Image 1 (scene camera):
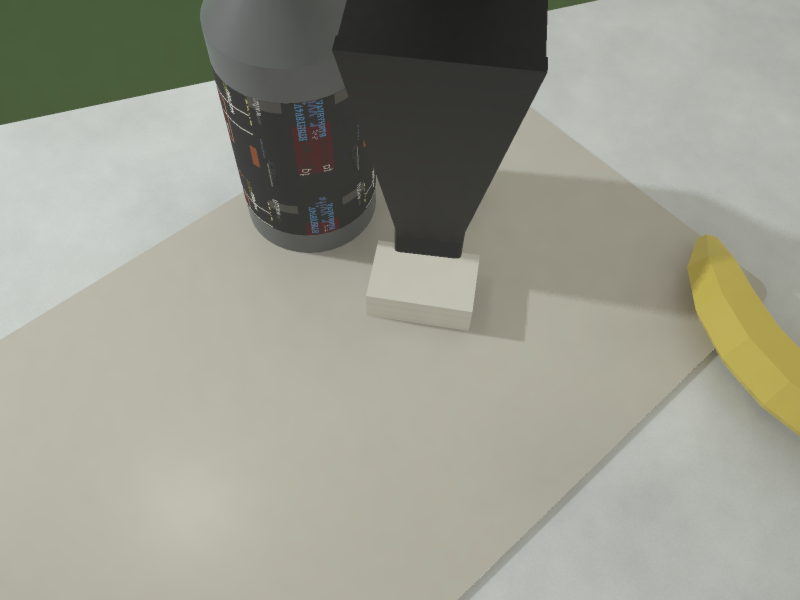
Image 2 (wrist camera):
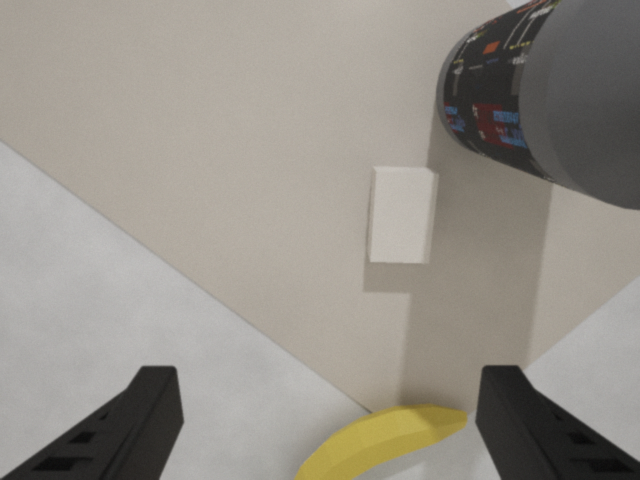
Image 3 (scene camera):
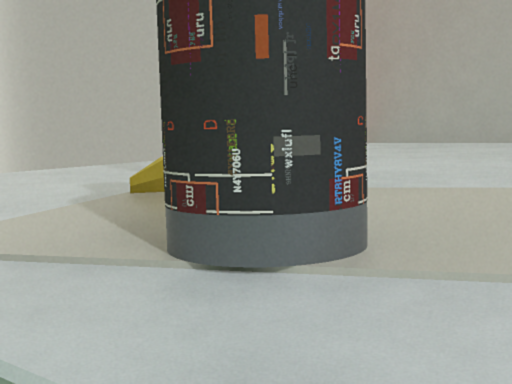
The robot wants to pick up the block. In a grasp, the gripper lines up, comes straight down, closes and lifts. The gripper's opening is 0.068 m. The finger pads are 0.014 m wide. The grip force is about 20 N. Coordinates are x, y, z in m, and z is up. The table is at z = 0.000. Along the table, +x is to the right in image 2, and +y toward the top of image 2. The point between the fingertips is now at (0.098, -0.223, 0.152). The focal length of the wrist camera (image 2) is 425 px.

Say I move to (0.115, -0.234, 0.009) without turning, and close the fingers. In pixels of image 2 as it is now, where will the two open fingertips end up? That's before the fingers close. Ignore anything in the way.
(297, 241) and (420, 240)

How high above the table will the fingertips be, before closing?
0.009 m

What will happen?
A finger hits the block on the way in.

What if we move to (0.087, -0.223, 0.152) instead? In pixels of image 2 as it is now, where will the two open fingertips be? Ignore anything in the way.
(137, 394) and (433, 394)

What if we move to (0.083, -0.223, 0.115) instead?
(172, 315) and (389, 315)
